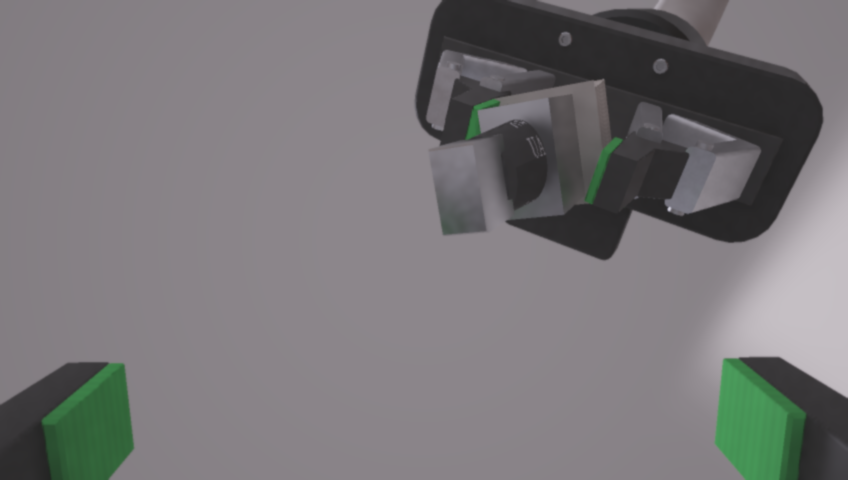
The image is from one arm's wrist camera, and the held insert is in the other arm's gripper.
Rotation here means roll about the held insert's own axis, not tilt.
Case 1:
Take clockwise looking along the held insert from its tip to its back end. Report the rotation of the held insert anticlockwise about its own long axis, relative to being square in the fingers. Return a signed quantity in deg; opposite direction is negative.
27
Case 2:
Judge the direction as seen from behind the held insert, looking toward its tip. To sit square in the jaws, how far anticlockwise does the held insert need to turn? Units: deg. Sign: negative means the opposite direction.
27
